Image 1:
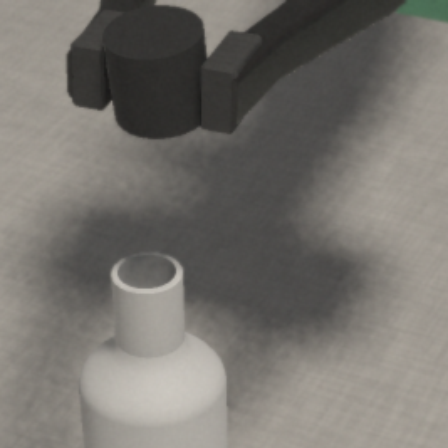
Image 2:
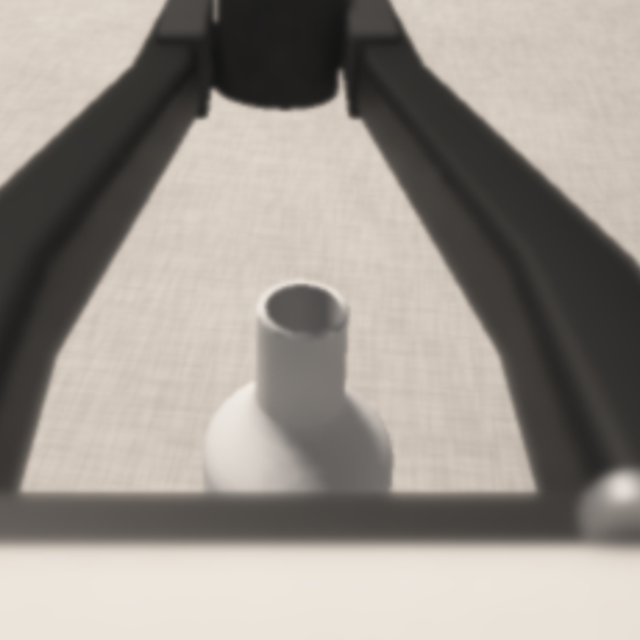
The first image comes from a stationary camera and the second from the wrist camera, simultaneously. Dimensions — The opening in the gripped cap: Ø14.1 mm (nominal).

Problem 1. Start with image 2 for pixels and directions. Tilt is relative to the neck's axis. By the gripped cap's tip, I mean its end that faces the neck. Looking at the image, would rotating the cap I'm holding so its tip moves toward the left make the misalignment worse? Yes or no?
Yes

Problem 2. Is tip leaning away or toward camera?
toward

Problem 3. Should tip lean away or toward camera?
away

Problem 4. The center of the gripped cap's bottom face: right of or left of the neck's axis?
Left

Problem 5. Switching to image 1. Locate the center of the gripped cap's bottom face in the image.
[163, 111]

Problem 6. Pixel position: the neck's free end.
[146, 271]

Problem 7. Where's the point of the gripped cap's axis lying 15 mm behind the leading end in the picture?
[153, 35]

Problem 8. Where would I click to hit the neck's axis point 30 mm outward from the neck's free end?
[139, 131]

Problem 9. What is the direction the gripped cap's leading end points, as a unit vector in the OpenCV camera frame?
[0.10, 0.72, 0.69]

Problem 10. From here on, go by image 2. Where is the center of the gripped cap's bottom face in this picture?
[274, 88]

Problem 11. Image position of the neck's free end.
[302, 307]

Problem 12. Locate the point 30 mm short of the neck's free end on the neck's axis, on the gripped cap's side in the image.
[309, 120]

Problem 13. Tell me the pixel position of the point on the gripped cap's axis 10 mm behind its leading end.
[279, 16]

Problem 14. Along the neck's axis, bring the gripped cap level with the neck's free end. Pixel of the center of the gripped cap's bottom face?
[270, 306]

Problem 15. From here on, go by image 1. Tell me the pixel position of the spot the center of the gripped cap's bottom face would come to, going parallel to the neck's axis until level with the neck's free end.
[170, 276]
